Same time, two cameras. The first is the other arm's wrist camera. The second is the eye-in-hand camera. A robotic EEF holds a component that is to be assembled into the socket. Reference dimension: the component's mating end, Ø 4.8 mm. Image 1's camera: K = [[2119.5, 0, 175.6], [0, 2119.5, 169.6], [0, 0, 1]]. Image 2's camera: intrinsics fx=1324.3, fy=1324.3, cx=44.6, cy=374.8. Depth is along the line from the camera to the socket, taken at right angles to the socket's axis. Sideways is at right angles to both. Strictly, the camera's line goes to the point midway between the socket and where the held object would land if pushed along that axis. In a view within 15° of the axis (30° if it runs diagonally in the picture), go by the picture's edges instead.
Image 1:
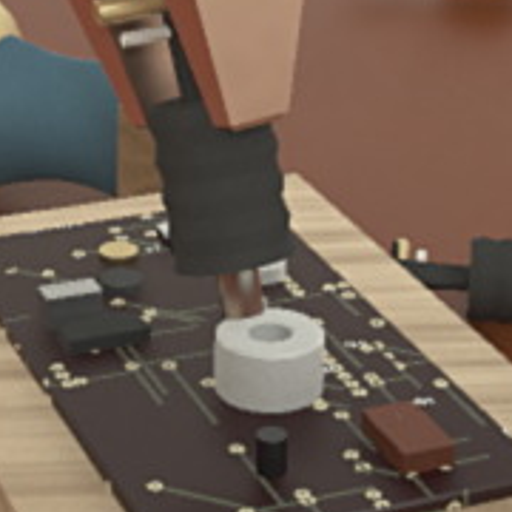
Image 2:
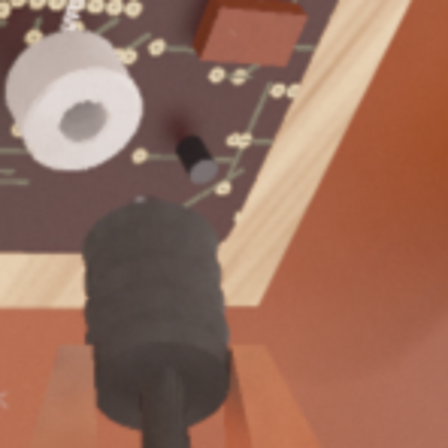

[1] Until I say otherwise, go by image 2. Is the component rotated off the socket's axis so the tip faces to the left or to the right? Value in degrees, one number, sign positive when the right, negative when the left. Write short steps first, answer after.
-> Tip at (147, 212)
30 mm back along its center line: (164, 433)
If it were straight, that would be at (258, 422)
The difference has a component of 88.1 px to the left
At about 11.09 px/mm, that's 88.1 / 11.09 = 7.9 mm
Its tail end leans asin(7.9 / 30) = 15° that way, so its tip points to the right
So: 15
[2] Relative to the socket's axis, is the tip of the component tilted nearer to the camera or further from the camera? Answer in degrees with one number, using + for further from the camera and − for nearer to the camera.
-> 7
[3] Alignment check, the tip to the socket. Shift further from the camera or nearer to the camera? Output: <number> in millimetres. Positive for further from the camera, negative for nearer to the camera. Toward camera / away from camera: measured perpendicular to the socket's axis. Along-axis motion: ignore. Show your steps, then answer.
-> Image 2: tip at (147, 212), socket at (84, 123)
Image 1: tip at (244, 314), socket at (270, 331)
Let g be the gap along the axis, d the offset away from image 2's camera, and s the offset to the right in image 2
s ≈ 1.5 mm
In image 2 it looks 11.3 mm out along the axis: 0.66 g + 0.75 d - 0.01 s = 11.3
In image 1 it looks 1.8 mm out along the axis: 0.89 g - 0.4 d - 0.2 s = 1.8
Solving: g = 6.5 mm, d = 9.3 mm
So: -9.3
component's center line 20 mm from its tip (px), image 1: (214, 139)
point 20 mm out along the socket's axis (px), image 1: (273, 172)
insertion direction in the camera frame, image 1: [0.00, 0.92, 0.38]
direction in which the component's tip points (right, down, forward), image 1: [0.17, 0.97, 0.15]
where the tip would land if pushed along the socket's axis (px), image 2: (126, 173)
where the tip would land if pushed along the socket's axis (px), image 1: (243, 366)
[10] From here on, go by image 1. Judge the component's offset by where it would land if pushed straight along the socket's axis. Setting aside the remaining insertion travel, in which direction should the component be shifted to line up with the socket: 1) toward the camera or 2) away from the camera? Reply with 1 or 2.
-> 2
